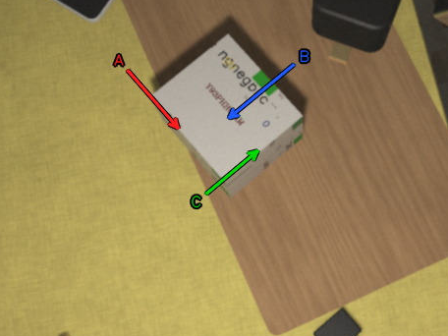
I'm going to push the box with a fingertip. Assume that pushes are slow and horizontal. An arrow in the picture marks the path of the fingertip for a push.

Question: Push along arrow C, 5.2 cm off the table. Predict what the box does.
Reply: It slides, and turns counterclockwise by about 35° (seen from above).

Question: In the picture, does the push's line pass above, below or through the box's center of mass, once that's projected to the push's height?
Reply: Below it

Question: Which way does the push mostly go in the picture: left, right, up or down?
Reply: right
